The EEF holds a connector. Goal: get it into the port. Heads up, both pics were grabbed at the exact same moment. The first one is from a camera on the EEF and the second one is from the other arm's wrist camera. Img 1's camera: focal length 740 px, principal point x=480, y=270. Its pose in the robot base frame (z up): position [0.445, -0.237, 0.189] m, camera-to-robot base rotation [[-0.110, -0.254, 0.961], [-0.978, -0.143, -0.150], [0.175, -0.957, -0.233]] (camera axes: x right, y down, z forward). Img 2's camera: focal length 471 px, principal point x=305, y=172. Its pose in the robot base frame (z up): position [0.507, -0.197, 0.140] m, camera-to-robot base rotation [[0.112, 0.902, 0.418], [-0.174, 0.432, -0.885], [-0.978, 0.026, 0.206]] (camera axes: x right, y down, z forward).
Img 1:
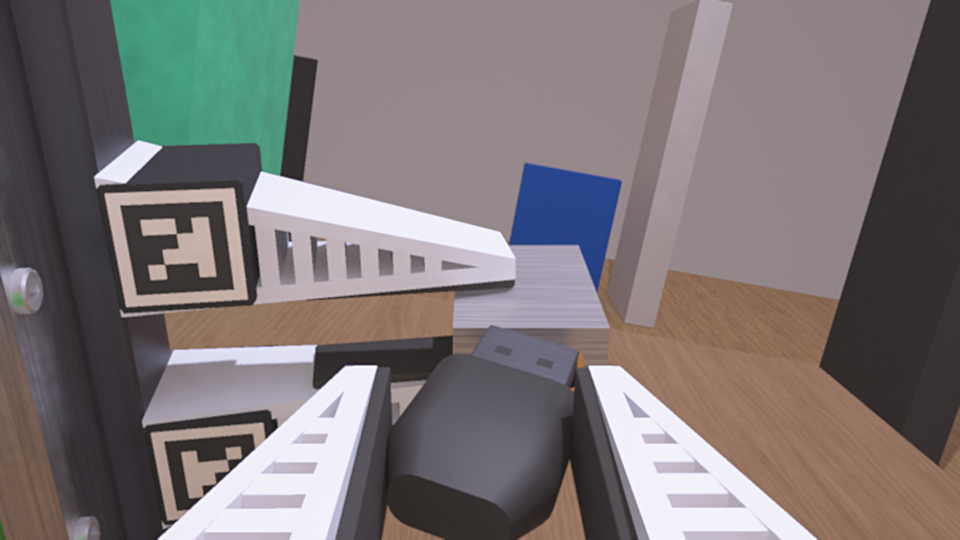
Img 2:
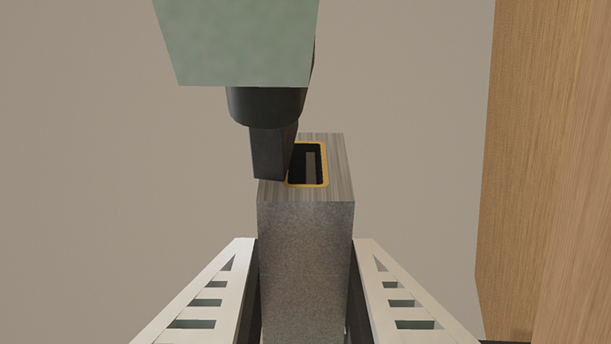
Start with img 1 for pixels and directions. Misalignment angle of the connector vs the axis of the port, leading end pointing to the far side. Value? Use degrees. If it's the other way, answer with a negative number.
3
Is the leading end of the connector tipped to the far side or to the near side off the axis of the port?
Far side
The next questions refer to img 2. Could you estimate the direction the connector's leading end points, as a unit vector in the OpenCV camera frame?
[-0.01, 0.67, 0.75]
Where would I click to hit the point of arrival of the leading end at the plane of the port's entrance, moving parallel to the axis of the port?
x=277, y=162
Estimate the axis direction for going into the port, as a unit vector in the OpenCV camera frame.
[-0.01, 0.86, 0.51]
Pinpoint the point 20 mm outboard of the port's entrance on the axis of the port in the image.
x=307, y=26
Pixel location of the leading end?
x=277, y=150
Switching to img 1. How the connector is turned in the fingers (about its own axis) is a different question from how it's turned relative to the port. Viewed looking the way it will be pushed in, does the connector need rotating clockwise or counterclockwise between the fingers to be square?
counterclockwise
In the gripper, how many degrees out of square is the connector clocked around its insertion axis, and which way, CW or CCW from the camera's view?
9° CW
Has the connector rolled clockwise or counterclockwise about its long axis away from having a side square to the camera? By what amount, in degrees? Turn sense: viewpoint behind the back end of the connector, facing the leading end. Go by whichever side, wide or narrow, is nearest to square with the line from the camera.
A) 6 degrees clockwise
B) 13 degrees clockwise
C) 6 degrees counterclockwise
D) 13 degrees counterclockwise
D
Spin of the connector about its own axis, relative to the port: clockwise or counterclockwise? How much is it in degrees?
Clockwise, 9 degrees
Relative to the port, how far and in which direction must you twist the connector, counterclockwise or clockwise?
Twist it 9° counterclockwise.
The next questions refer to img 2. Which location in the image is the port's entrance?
x=305, y=162
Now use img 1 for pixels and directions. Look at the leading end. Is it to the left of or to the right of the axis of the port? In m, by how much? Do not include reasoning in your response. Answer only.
Right, 0.0006 m
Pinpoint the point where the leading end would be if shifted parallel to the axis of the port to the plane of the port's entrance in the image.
x=530, y=344
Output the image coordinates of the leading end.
x=531, y=351
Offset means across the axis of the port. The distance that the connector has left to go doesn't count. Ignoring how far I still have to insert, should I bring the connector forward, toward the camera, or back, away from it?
I should bring it back.
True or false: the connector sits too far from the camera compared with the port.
False
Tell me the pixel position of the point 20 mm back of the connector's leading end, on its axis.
x=487, y=437
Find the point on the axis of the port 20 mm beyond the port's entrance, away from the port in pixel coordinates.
x=543, y=464
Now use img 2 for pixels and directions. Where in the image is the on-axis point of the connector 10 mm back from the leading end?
x=274, y=97
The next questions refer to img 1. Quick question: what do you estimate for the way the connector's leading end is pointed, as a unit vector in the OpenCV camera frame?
[0.30, -0.35, 0.89]
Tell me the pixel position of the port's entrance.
x=530, y=371
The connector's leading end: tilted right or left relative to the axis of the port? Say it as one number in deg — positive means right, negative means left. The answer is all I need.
17
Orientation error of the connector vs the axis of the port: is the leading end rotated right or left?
Right
